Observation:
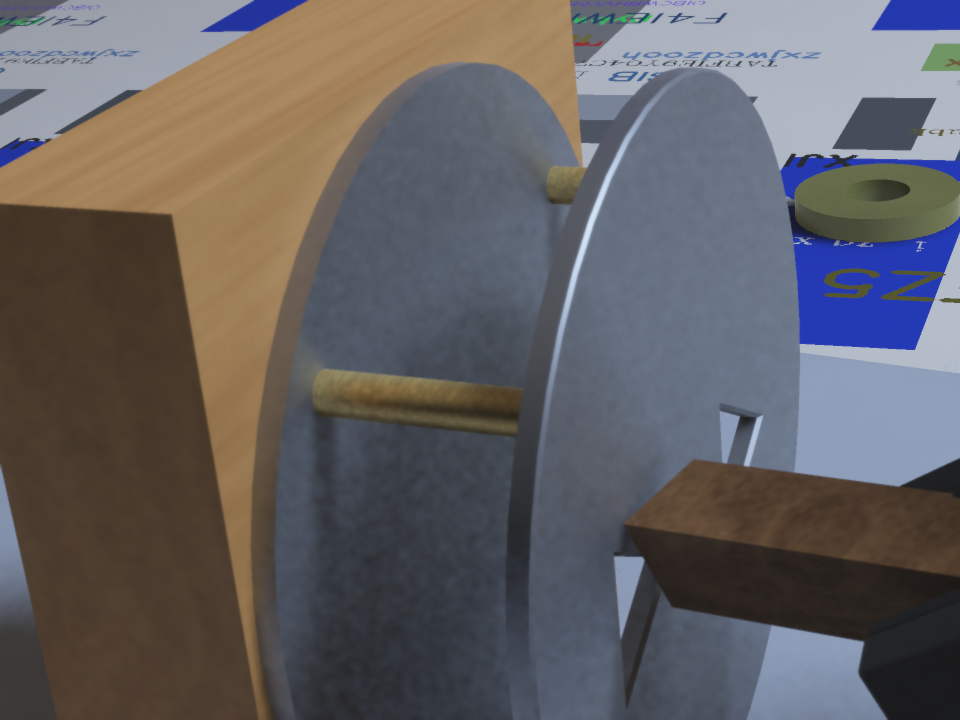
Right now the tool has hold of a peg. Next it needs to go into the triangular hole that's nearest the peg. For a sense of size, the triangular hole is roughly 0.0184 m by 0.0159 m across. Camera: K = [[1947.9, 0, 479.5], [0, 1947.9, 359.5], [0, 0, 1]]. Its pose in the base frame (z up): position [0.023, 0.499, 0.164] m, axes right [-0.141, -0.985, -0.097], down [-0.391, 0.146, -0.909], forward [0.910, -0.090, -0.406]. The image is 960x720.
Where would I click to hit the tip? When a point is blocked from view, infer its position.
(663, 530)
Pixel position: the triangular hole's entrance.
(638, 605)
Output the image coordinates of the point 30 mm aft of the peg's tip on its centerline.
(923, 570)
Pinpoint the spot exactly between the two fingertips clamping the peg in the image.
(900, 607)
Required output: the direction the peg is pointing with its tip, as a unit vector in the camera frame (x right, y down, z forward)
[-0.84, -0.09, 0.54]
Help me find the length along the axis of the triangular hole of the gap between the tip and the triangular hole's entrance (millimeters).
2 mm
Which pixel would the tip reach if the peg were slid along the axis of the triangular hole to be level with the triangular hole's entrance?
(650, 528)
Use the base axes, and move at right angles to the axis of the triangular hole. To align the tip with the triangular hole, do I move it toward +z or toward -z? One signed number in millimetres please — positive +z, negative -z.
-7
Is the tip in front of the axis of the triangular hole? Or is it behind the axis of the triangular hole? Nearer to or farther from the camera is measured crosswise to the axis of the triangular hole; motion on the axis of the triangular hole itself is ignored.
behind
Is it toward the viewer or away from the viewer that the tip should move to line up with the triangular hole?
toward
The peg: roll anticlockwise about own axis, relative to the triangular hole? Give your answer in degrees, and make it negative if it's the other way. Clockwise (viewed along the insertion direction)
+28
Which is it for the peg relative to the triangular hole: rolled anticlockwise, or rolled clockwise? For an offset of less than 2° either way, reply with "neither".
anticlockwise
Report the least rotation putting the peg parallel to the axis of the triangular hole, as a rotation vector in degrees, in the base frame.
[3, -2, 8]
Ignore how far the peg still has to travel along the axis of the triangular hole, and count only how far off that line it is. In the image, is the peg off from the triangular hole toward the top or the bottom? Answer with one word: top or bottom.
top
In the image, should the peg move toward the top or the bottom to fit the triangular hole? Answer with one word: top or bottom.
bottom
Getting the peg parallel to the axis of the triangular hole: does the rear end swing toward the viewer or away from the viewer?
away
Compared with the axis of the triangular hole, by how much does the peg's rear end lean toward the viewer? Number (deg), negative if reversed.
+8
